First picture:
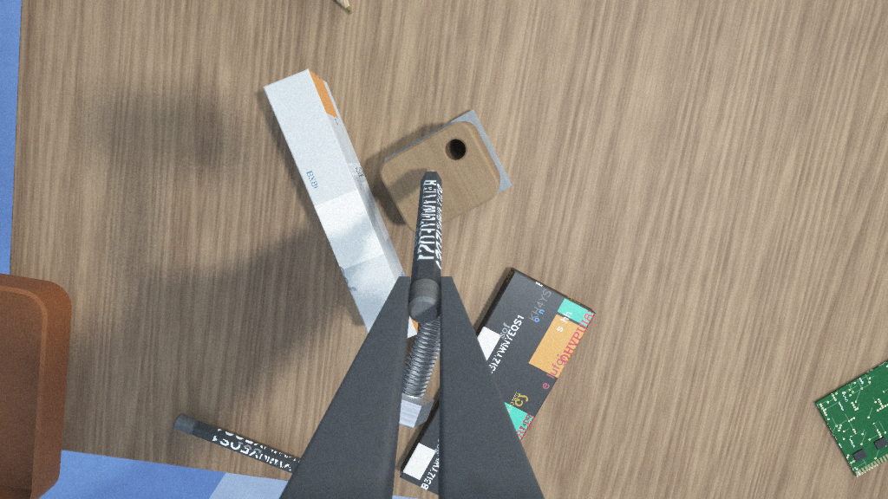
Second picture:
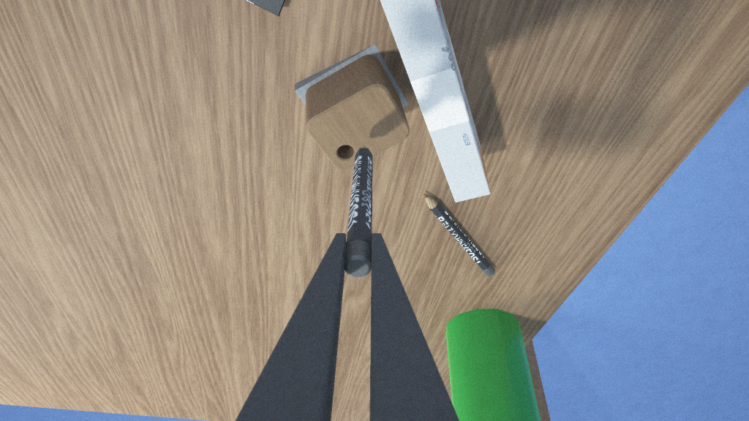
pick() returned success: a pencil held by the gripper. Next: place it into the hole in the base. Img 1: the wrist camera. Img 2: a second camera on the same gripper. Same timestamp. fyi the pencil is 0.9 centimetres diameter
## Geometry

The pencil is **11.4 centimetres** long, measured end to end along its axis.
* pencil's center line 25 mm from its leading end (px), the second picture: [363, 164]
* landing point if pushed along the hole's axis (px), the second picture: [362, 138]
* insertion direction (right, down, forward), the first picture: [0.12, -0.23, 0.96]
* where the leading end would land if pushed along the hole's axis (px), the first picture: [434, 168]
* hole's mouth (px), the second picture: [345, 152]
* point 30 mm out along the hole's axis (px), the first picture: [447, 154]
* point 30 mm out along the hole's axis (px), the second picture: [350, 186]

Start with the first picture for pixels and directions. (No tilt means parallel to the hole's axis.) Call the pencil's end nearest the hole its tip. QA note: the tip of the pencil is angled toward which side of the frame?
Left

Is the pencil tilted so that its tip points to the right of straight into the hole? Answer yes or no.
no
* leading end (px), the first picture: [432, 169]
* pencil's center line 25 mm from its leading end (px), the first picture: [430, 190]
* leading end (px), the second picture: [364, 146]
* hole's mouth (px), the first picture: [455, 149]

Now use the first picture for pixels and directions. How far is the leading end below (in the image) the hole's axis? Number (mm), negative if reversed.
+9

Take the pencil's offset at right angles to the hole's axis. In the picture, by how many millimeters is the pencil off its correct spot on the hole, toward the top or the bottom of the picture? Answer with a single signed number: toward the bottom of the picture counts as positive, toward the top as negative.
+9 mm

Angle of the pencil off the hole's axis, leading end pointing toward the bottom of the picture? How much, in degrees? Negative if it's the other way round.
-14.3

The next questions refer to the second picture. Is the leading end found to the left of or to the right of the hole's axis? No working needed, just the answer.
right
